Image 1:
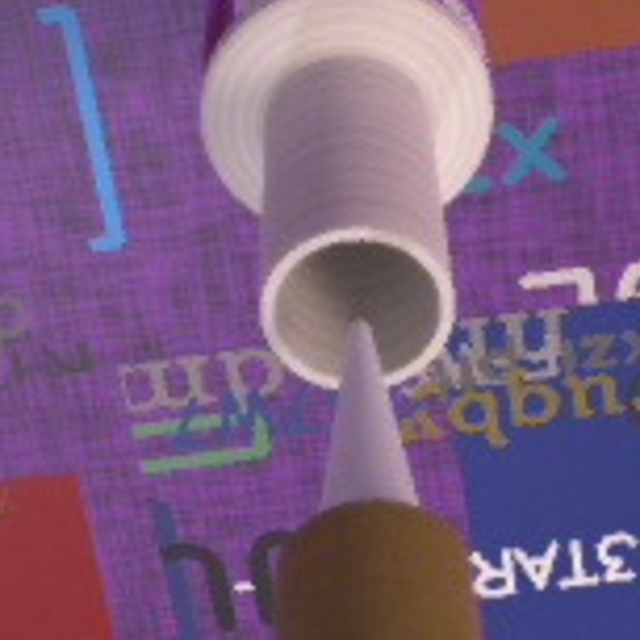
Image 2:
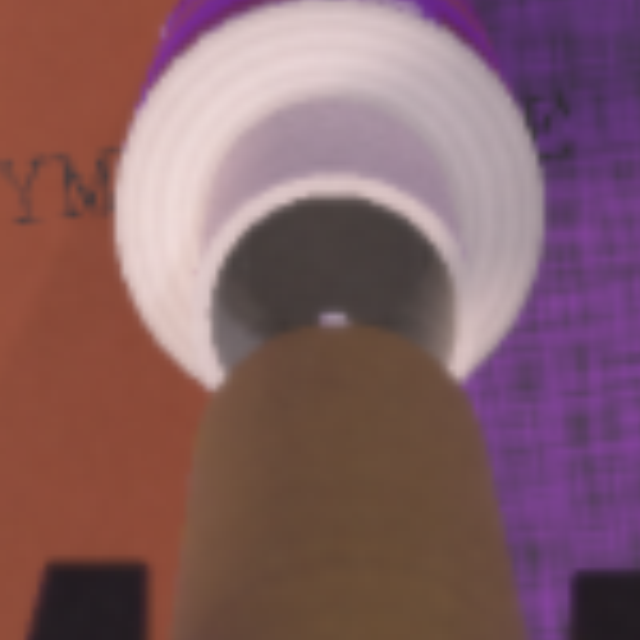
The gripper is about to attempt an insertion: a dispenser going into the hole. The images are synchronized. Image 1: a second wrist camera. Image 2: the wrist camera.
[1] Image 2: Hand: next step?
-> It's lined up and straight, so slide it straight in.
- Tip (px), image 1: (359, 329)
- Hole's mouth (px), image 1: (357, 311)
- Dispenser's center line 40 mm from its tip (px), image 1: (372, 574)
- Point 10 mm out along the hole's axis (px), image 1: (360, 364)
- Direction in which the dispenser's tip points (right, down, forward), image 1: [-0.03, -0.40, 0.92]
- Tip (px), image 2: (333, 327)
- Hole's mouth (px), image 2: (334, 317)
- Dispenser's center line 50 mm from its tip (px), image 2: (341, 509)
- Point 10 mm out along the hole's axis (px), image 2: (335, 345)
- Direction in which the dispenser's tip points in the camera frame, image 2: [0.01, -0.09, 1.00]
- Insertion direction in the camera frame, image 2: [0.01, -0.08, 1.00]
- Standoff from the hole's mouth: 3.6 mm
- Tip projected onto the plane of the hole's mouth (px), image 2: (333, 317)
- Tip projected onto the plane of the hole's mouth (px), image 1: (358, 310)
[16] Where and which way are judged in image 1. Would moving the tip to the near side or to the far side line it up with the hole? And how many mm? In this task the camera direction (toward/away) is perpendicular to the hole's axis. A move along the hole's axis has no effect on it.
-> 0.0 mm
